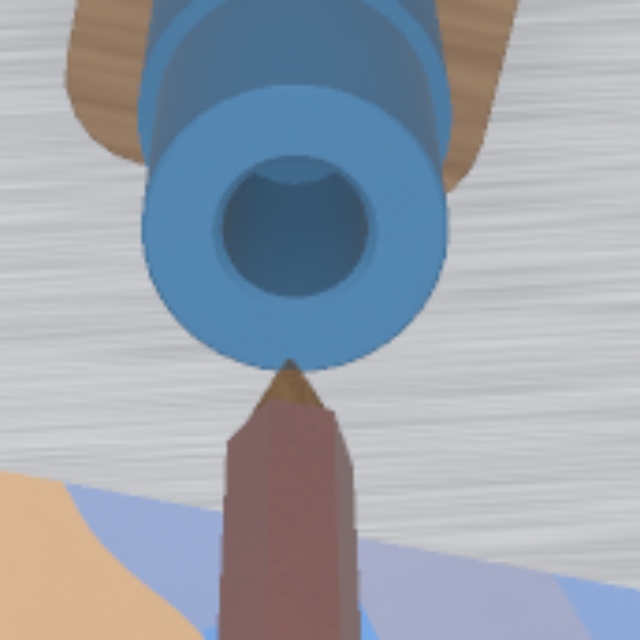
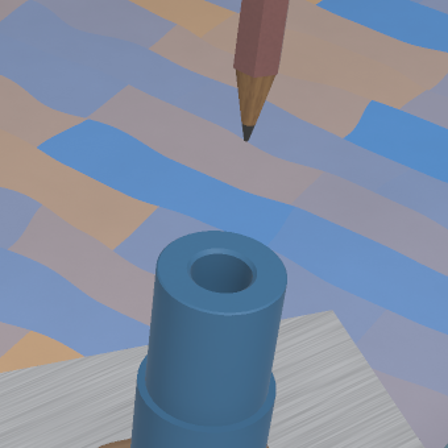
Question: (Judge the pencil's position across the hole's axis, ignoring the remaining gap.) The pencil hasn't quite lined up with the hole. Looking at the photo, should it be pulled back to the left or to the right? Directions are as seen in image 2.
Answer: It should be pulled back to the left.
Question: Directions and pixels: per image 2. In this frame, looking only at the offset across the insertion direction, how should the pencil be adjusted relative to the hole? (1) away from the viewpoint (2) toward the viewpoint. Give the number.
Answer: 1
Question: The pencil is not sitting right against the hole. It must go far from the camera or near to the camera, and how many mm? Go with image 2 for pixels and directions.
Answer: Far from the camera, by 0.9 mm.
